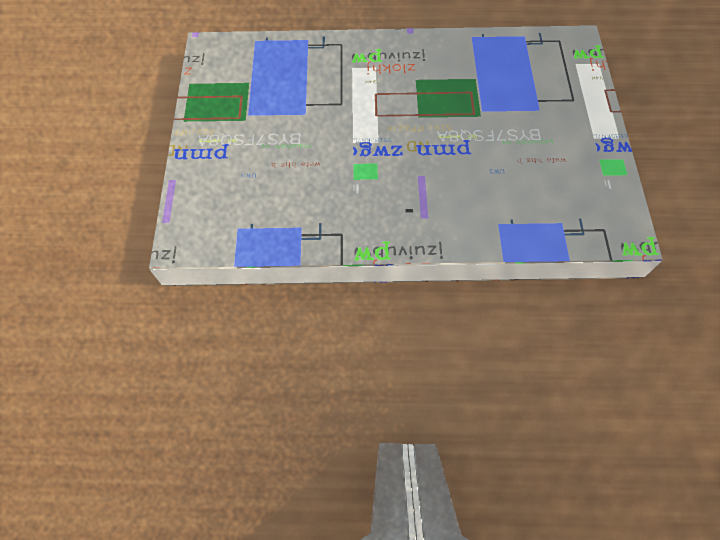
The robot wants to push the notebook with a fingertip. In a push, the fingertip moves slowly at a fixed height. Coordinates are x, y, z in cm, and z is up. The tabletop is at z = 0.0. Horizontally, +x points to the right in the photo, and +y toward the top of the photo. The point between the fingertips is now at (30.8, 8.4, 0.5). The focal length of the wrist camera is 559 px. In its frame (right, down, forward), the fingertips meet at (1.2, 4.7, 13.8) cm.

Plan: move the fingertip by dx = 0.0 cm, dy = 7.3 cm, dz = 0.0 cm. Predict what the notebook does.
It slides along with almost no turn.

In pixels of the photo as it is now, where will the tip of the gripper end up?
(398, 210)

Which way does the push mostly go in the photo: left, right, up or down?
up

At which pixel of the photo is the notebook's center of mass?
(397, 145)

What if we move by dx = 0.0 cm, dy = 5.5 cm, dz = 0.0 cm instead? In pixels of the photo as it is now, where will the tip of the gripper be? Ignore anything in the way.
(399, 261)

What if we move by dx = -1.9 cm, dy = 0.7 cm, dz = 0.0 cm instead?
(328, 430)
